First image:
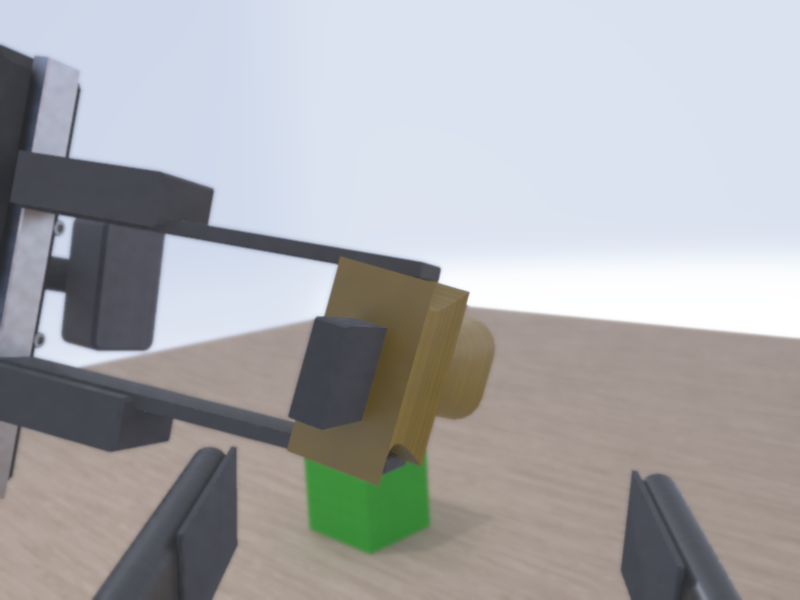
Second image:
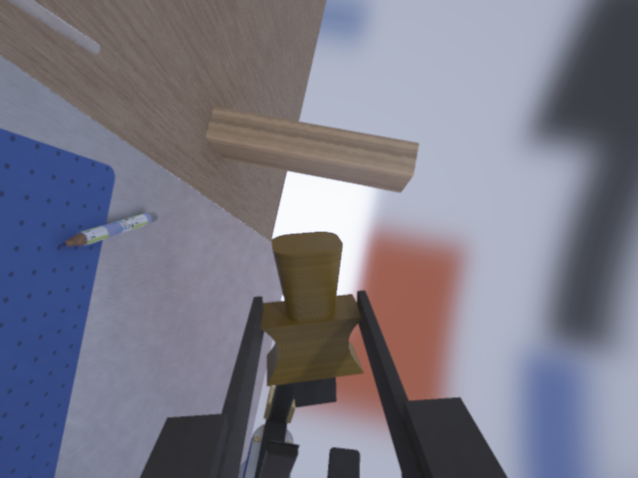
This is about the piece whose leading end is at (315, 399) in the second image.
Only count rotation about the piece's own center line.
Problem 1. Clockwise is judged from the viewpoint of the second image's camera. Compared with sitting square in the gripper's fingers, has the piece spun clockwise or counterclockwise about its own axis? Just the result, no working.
Counterclockwise
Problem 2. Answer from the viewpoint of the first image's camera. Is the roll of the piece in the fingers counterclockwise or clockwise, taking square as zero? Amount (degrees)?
Clockwise, 6°
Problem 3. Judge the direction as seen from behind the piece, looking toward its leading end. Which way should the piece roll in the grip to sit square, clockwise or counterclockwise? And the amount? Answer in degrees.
Clockwise, 6°
